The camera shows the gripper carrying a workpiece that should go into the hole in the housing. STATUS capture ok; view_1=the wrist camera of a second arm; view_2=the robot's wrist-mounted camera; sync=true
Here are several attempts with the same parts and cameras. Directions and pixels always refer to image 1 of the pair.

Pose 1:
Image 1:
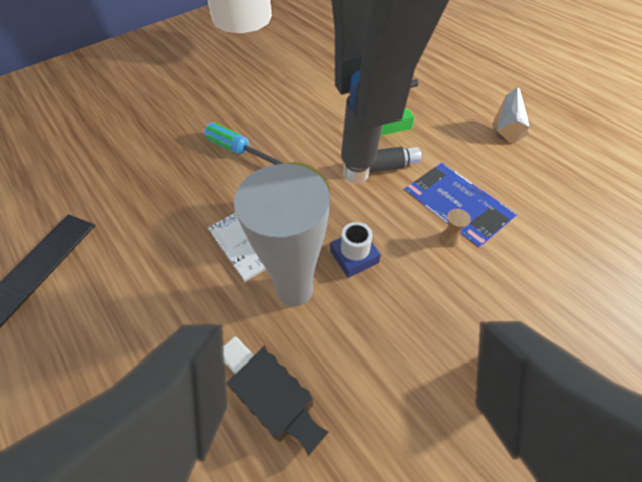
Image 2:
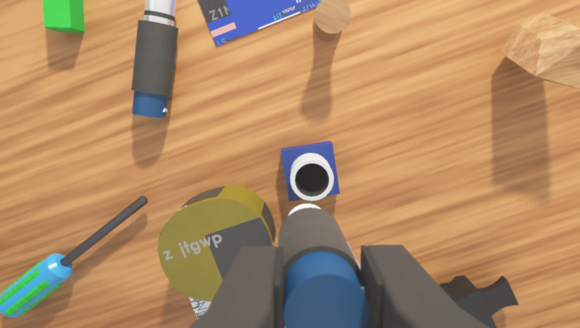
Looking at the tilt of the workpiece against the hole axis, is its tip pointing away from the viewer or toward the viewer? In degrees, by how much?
away, 1.0 degrees
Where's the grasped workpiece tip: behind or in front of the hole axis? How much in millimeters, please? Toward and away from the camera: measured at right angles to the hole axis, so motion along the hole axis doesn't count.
behind, 2.3 mm
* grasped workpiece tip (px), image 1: (355, 174)
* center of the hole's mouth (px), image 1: (357, 233)

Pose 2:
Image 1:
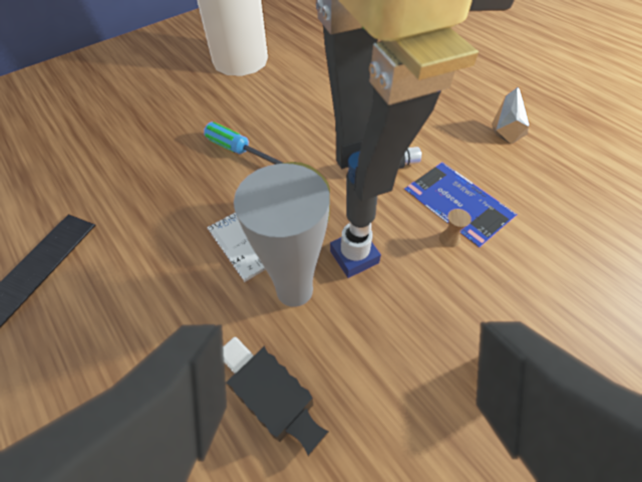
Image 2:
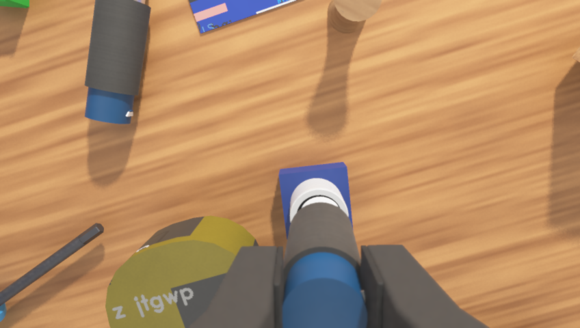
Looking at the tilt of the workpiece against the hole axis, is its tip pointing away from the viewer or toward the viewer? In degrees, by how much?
toward, 1.7 degrees
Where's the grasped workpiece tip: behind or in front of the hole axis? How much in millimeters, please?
behind, 1.0 mm
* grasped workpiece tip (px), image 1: (360, 228)
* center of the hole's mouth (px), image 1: (357, 233)

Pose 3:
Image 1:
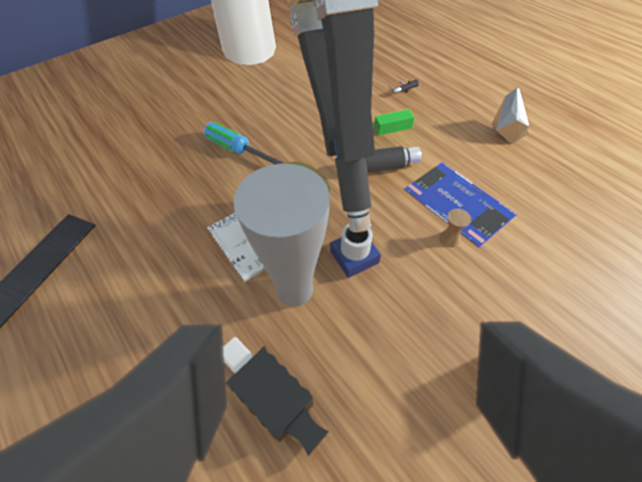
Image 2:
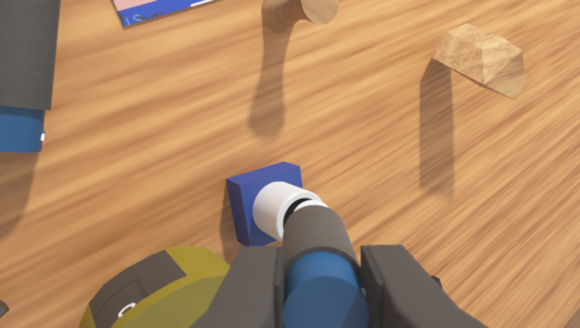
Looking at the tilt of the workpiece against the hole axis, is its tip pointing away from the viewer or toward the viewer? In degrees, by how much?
toward, 31.1 degrees
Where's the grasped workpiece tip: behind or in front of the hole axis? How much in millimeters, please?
behind, 1.0 mm
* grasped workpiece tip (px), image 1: (360, 227)
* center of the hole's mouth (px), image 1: (357, 233)

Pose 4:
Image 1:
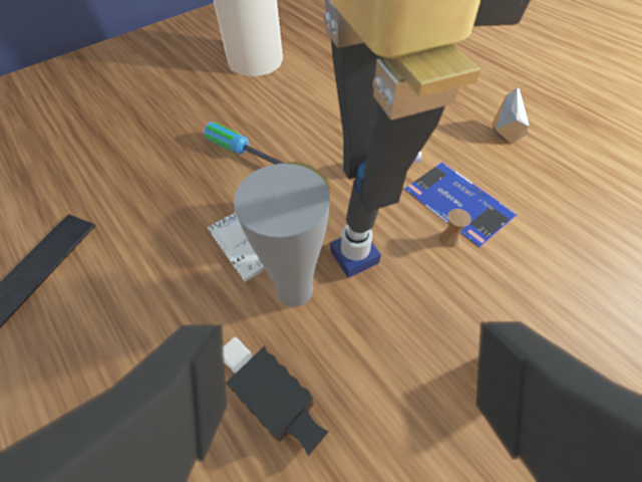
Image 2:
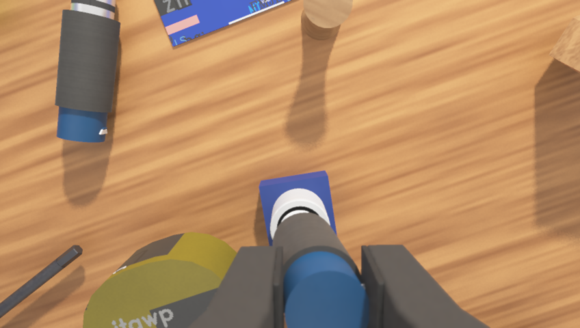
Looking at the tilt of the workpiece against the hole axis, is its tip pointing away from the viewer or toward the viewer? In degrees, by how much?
away, 1.6 degrees
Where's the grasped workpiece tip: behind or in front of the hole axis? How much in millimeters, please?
behind, 0.2 mm
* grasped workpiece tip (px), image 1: (357, 232)
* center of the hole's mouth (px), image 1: (357, 233)

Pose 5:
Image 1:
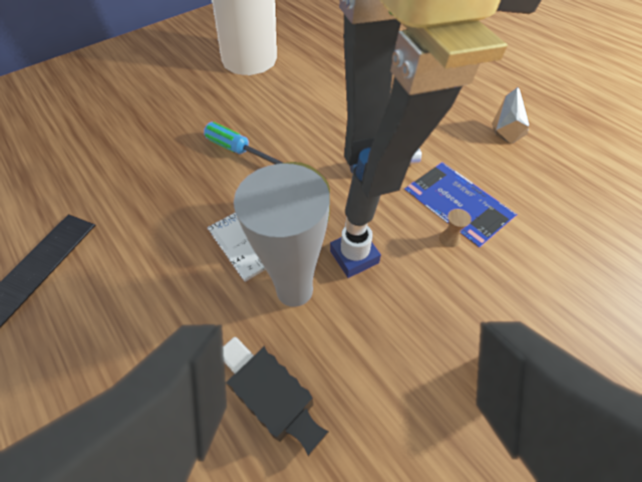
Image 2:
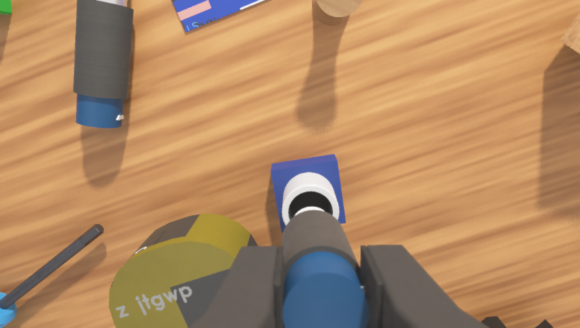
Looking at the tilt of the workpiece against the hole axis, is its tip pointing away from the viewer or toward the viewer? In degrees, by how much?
toward, 2.8 degrees
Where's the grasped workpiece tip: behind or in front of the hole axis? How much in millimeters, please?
in front, 0.9 mm
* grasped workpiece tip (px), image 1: (355, 226)
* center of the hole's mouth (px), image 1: (357, 233)
